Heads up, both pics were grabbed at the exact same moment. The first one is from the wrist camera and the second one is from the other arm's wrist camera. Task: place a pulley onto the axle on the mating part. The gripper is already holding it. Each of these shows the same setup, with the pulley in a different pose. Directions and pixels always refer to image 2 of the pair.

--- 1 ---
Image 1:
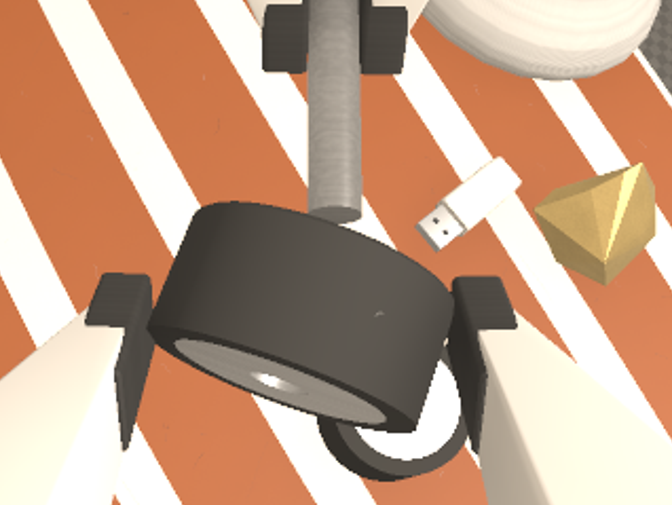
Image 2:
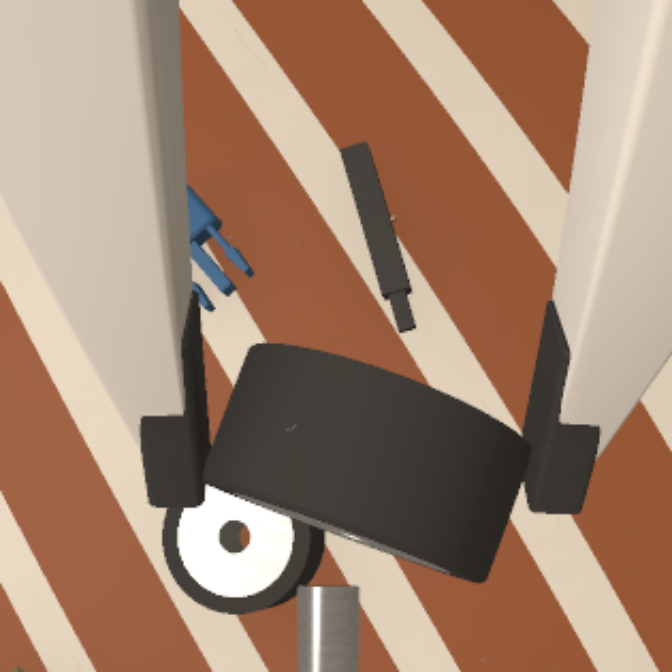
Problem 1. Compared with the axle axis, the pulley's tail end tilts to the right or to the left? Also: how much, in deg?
right, 19°
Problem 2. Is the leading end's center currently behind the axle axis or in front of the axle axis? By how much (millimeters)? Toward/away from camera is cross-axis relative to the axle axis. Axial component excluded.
behind, 1.8 mm
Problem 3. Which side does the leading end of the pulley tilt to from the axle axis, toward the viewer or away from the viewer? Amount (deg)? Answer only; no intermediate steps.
0°
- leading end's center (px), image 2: (341, 533)
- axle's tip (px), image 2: (329, 586)
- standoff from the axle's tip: 8.0 mm

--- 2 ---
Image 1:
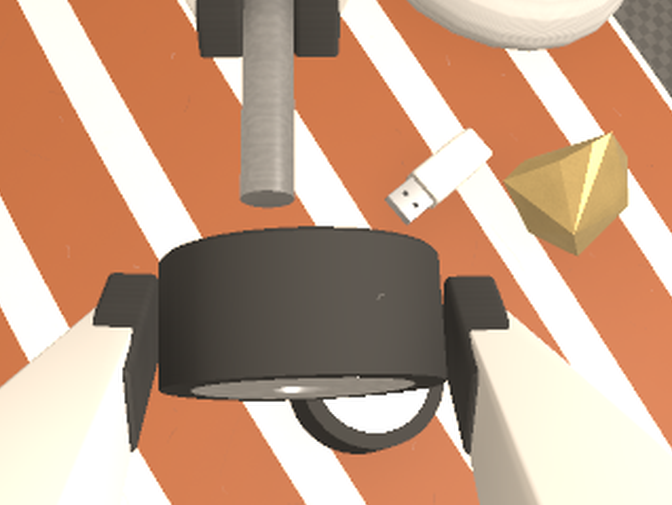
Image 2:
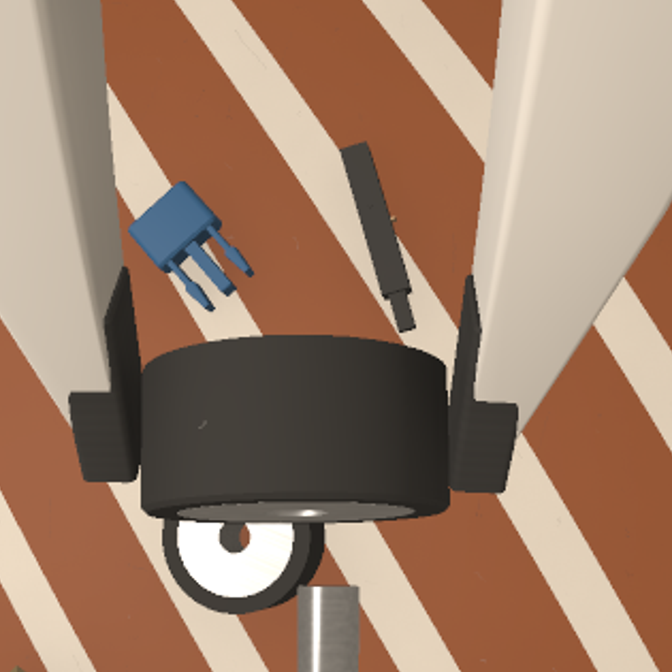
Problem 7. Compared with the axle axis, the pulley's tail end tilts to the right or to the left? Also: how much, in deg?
left, 1°
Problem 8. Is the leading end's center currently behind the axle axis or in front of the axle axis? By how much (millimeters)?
in front, 0.2 mm
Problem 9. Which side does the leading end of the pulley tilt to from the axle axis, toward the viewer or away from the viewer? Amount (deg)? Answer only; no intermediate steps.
toward, 2°
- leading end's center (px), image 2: (295, 513)
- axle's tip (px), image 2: (329, 586)
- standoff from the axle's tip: 10.8 mm
